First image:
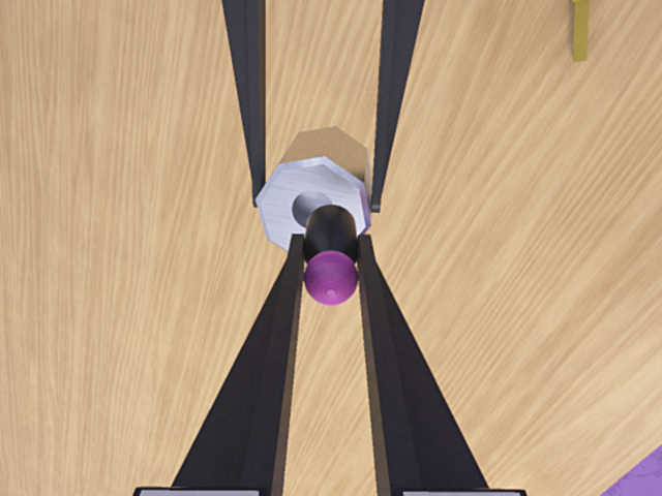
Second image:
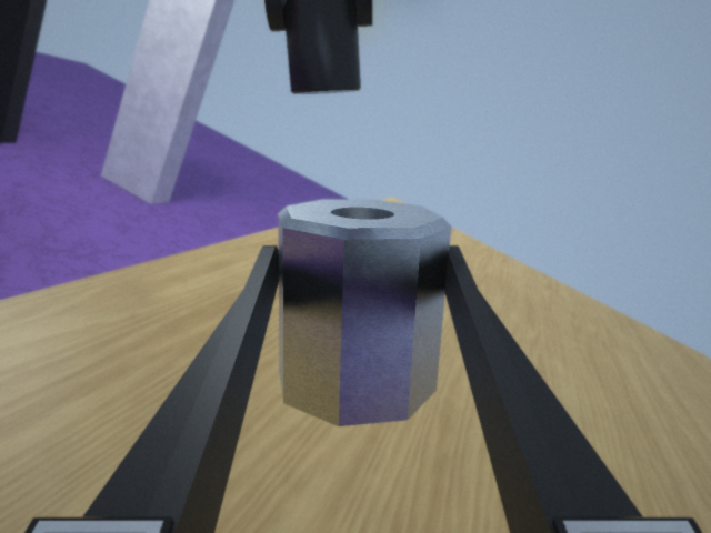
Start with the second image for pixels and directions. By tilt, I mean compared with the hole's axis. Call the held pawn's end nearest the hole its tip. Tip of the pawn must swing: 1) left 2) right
1
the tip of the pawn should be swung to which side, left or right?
left
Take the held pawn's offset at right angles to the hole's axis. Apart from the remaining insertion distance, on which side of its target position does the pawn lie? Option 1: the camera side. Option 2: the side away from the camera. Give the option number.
1
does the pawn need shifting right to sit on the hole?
yes
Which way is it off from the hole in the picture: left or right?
Left
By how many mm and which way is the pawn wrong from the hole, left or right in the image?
9.8 mm left
